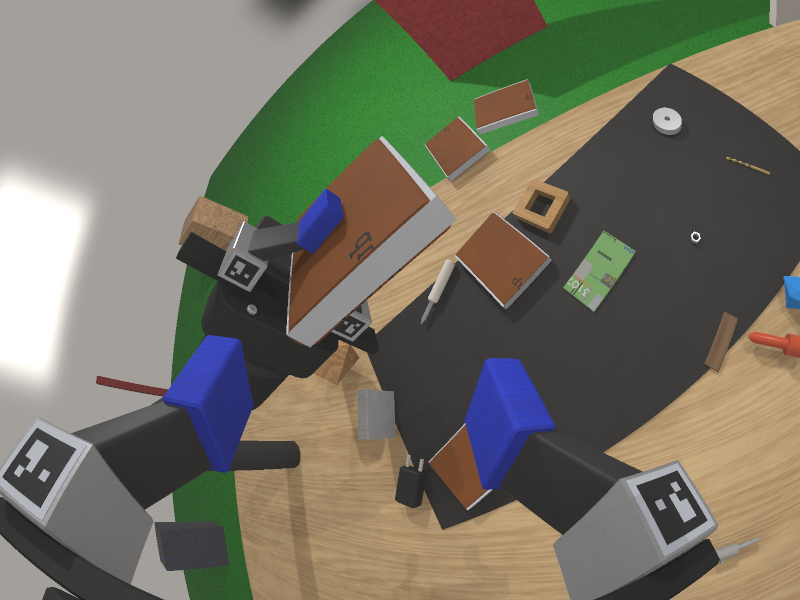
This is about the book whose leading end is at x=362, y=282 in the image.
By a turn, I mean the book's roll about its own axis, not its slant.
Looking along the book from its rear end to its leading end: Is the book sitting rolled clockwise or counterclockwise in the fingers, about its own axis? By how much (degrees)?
Counterclockwise, 4.8 deg
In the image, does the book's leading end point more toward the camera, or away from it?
Toward
